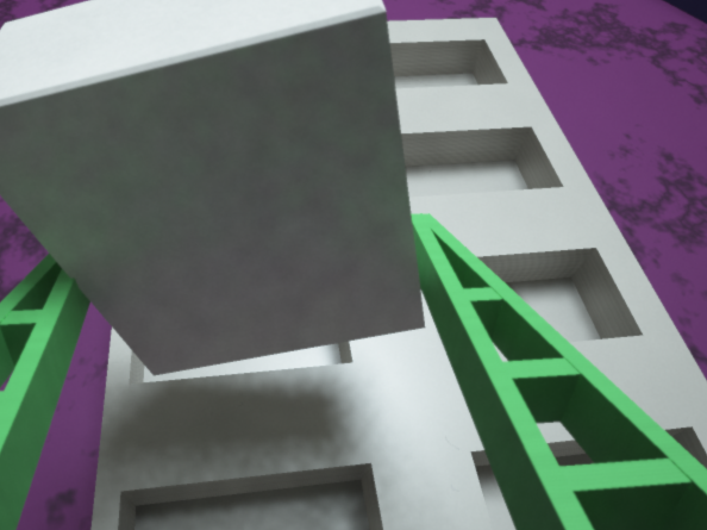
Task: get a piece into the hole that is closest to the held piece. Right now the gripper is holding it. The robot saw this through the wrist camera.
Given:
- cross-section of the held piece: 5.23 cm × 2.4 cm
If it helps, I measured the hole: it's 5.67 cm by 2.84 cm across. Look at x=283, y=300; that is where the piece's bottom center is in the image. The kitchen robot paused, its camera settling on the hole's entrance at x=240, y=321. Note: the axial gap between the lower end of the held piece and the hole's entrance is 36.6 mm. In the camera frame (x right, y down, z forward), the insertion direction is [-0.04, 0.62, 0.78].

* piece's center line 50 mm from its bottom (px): x=197, y=100
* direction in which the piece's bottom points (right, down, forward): [0.23, 0.70, 0.68]
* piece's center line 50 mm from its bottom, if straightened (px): x=291, y=123
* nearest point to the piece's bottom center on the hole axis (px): x=233, y=247
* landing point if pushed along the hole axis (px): x=280, y=368
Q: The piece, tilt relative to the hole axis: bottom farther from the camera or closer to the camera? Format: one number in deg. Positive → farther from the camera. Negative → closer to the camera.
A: -8.4
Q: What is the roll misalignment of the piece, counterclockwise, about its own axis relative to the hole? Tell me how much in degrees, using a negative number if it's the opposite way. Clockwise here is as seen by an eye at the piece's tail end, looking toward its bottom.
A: -2.2
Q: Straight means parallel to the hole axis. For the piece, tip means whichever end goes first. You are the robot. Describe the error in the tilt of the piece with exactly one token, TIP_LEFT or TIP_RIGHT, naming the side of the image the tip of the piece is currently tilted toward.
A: TIP_RIGHT
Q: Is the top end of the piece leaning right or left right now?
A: Left
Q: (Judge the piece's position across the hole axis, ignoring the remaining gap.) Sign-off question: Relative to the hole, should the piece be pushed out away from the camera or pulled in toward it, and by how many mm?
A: Out away from the camera, 13 mm
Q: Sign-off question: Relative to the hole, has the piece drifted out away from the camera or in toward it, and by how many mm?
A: In toward the camera, 13 mm
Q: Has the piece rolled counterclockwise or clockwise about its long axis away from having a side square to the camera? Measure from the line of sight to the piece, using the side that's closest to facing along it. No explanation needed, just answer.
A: clockwise
